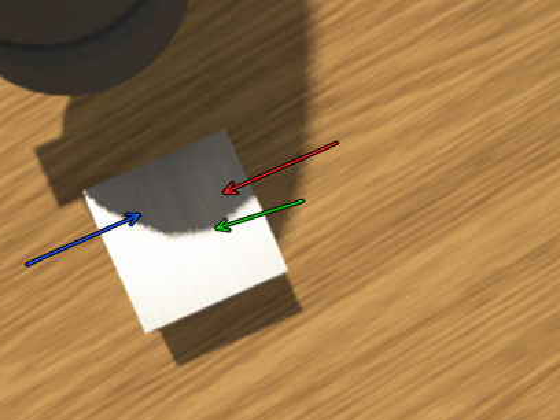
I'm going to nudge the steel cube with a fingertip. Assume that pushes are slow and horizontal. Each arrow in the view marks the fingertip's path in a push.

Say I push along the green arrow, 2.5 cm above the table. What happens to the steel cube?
It slides along with almost no turn.
